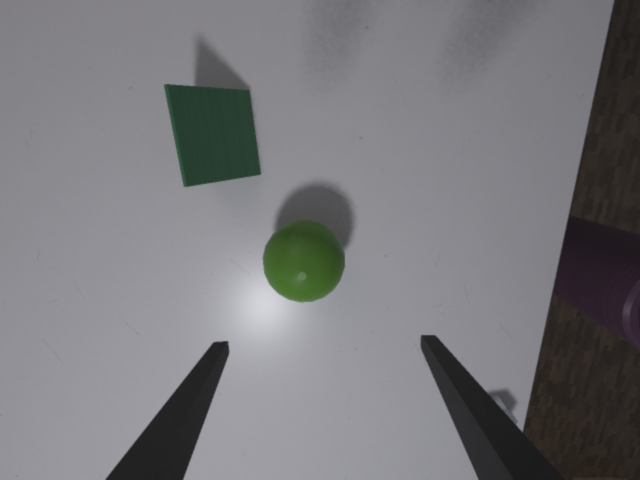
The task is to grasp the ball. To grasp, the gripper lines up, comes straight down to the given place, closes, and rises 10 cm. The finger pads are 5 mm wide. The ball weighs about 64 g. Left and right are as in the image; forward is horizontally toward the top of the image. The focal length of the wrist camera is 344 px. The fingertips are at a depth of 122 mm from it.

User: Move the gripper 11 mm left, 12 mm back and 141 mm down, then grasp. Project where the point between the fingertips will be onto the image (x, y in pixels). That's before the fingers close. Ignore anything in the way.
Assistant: (306, 254)

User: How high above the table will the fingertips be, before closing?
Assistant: 16 mm

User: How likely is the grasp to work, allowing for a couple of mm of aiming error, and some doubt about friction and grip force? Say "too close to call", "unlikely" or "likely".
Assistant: likely
